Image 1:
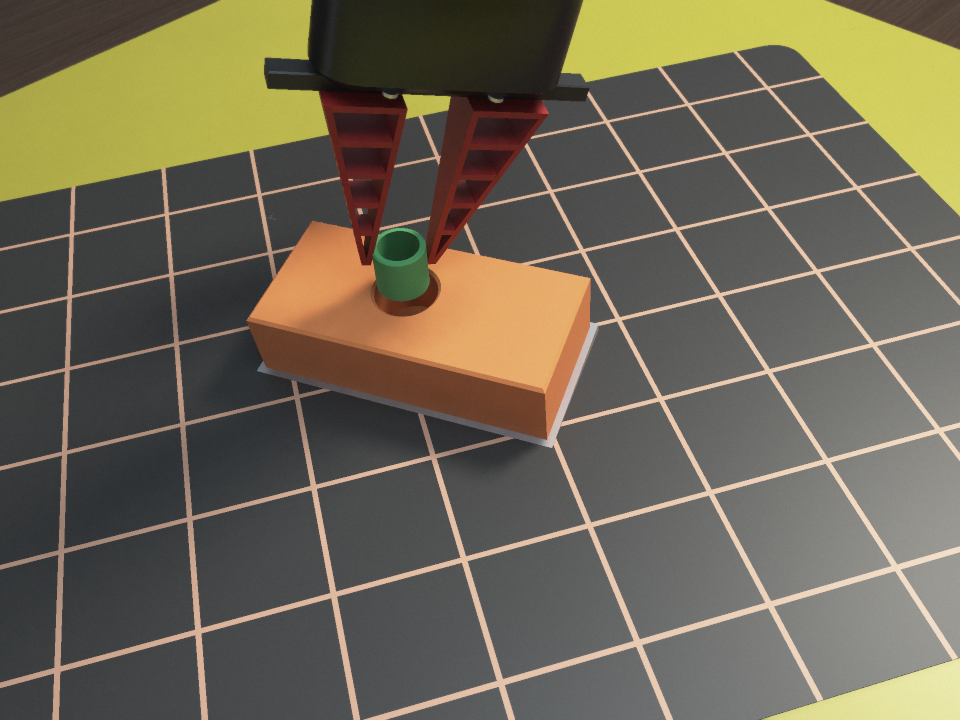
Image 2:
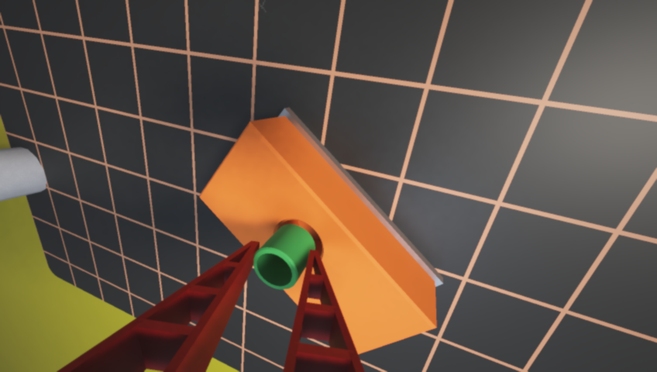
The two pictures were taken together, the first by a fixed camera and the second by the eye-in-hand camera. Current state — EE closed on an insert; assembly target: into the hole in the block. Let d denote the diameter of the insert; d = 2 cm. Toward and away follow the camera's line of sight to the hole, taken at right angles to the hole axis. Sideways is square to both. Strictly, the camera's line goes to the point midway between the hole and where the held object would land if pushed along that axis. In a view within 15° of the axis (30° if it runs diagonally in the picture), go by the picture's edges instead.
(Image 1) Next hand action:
Tilt the insert's back end 3° left, pivoting on its leading end. Shift the insert 2.1 mm toward the camera. Then guide it straight in.
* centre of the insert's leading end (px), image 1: (403, 281)
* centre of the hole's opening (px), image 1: (405, 289)
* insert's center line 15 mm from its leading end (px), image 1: (399, 253)
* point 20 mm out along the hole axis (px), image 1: (397, 252)
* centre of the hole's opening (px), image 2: (297, 244)
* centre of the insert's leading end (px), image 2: (294, 243)
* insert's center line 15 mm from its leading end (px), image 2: (278, 263)
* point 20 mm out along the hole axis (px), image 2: (273, 271)
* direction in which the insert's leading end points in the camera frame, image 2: [0.31, -0.35, 0.88]
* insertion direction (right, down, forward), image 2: [0.36, -0.33, 0.87]
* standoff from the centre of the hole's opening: 2.4 mm
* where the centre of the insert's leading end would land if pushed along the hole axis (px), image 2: (297, 240)
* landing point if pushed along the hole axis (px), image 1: (404, 286)
